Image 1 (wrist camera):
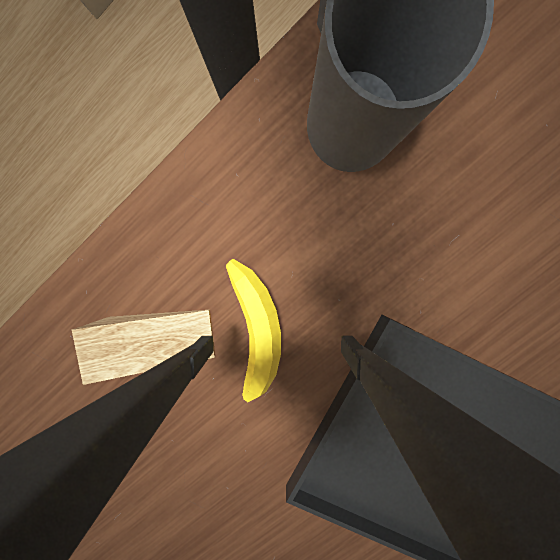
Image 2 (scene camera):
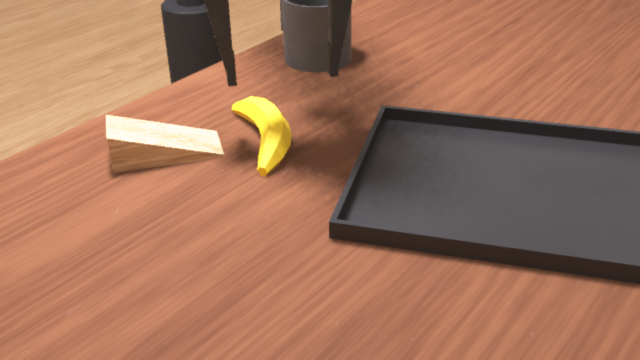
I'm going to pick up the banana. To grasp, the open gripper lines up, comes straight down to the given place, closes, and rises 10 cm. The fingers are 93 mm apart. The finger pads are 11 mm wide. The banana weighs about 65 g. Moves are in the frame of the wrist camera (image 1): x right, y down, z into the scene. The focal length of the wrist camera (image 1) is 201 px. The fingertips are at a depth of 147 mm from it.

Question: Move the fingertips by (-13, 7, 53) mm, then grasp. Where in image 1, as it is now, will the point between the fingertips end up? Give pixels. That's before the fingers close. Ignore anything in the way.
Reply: (264, 334)

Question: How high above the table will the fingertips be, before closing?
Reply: 7 mm

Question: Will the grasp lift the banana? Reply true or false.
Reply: true
